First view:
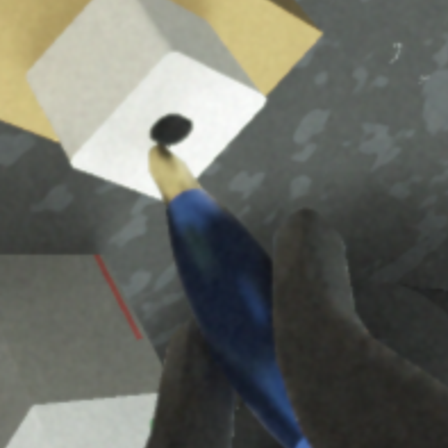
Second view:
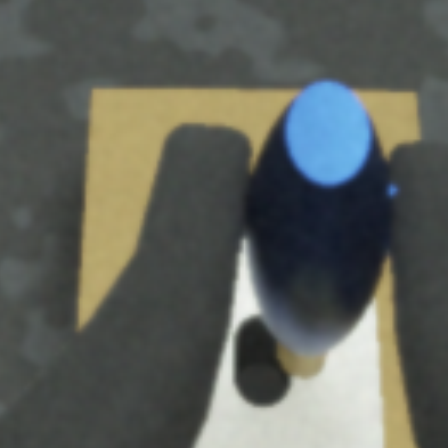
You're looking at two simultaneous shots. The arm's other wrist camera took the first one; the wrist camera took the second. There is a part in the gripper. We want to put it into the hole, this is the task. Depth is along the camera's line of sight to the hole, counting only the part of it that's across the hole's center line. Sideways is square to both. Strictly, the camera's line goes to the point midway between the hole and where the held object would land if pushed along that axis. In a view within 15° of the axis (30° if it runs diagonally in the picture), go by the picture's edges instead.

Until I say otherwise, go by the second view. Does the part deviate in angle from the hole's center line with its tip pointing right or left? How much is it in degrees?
1° left
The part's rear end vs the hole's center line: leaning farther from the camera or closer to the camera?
closer
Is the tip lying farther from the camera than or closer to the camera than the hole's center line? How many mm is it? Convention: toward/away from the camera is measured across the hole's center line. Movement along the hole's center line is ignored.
0.7 mm farther
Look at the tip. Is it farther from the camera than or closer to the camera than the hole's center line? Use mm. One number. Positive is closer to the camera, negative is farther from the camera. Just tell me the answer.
-0.7
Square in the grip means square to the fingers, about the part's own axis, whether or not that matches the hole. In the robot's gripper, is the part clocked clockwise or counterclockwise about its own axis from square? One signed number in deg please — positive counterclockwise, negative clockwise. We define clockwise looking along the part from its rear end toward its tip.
0
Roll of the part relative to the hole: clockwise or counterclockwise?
clockwise
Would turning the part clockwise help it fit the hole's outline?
No.
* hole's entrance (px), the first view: (171, 129)
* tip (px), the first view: (159, 152)
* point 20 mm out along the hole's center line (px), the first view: (279, 297)
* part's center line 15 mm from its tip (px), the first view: (227, 275)
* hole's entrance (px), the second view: (262, 359)
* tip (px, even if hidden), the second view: (302, 349)
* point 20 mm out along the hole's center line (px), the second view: (265, 209)
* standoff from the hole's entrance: 0.2 mm
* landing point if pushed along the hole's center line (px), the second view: (302, 350)
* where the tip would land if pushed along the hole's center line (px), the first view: (158, 150)
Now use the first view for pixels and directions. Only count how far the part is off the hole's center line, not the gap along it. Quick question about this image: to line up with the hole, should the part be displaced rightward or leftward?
It should be displaced rightward.
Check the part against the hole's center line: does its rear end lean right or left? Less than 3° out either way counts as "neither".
neither
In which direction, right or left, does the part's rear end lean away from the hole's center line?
left
